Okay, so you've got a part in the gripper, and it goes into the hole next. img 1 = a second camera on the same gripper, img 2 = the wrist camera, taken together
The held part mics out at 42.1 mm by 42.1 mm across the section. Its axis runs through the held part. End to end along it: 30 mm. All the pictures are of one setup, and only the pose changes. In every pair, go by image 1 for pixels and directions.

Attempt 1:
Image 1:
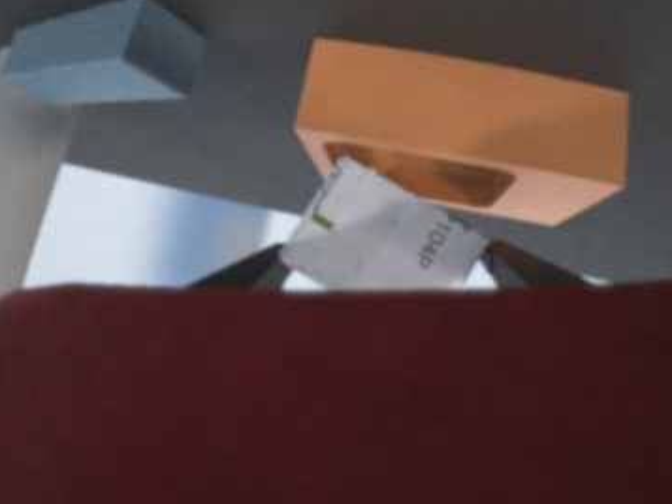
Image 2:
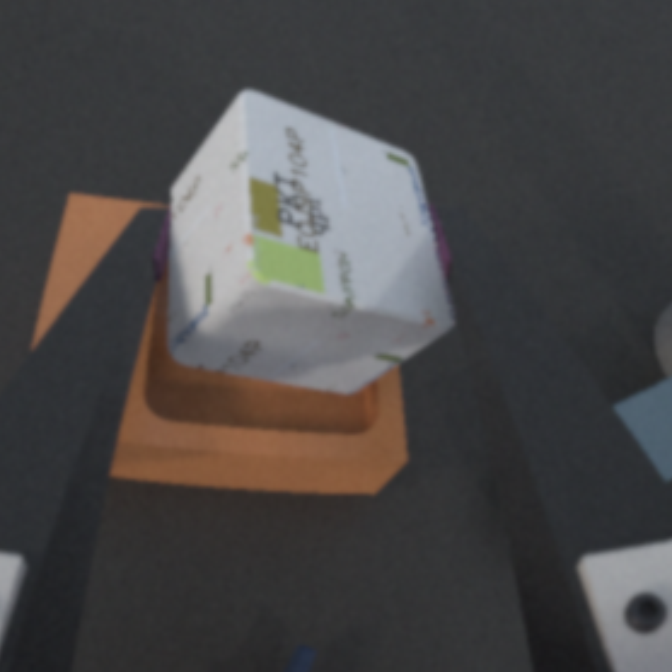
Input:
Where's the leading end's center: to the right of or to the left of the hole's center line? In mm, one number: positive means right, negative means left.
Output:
+2
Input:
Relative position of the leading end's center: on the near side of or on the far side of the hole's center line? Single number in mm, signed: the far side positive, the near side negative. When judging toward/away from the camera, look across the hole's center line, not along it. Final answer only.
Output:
+4
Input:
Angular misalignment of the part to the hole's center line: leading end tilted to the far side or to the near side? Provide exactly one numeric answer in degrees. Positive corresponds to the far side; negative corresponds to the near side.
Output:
-1
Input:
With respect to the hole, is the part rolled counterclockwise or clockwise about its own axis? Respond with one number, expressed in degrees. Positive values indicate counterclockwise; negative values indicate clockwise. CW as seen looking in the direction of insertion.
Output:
+5
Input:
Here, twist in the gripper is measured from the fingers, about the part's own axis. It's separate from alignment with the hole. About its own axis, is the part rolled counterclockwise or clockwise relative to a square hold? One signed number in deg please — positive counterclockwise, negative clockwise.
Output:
+6
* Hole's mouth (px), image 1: (417, 179)
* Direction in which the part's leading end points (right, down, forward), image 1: [0.54, -0.84, 0.08]
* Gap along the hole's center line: 8 mm

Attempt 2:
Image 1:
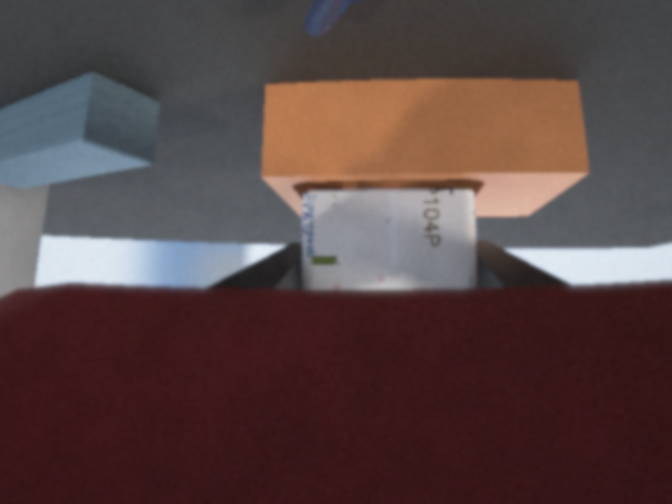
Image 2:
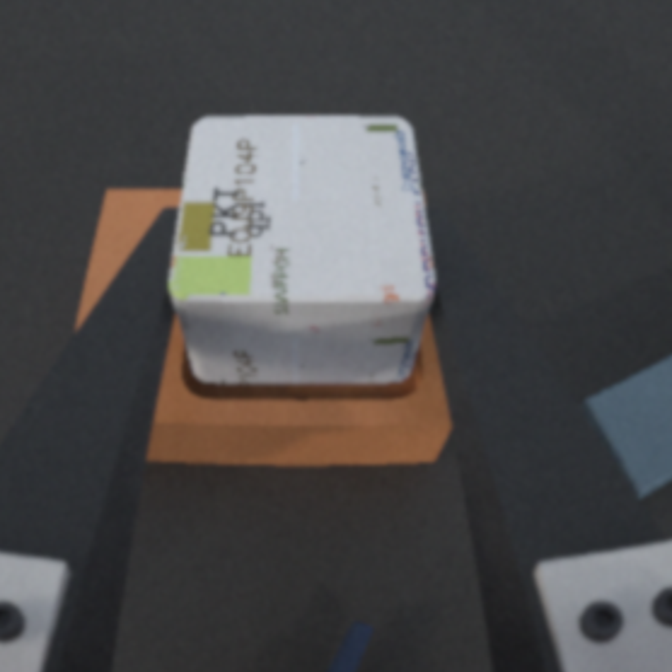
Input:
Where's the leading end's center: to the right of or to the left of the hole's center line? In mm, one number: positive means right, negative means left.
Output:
0
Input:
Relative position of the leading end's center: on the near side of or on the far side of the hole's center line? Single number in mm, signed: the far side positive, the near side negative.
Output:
0
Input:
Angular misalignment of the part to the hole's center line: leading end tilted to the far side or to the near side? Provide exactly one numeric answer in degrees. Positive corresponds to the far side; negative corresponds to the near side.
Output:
0
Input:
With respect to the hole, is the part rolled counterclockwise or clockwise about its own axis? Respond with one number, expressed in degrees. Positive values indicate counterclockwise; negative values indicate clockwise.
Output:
0
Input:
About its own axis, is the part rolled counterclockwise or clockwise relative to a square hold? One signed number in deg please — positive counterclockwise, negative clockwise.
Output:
0
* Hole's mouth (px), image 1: (388, 200)
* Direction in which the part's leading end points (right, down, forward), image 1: [0.01, -0.98, 0.19]
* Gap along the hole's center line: 1 mm
